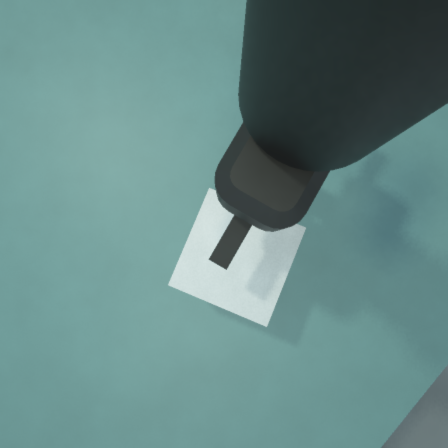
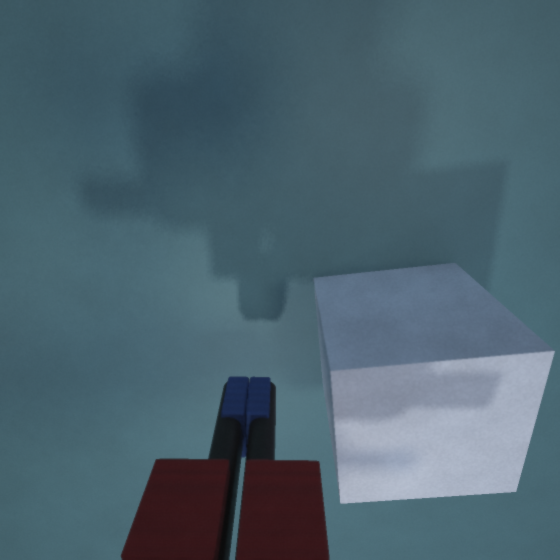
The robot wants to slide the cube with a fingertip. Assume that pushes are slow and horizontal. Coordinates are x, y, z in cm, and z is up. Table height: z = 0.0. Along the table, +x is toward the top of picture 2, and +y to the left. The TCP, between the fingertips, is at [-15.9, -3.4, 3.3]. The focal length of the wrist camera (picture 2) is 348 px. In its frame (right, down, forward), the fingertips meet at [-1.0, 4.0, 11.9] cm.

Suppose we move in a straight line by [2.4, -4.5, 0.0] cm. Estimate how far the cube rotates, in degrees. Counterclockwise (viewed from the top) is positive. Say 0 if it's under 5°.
-31

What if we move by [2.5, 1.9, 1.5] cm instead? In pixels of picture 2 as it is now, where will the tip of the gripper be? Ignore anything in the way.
[173, 369]
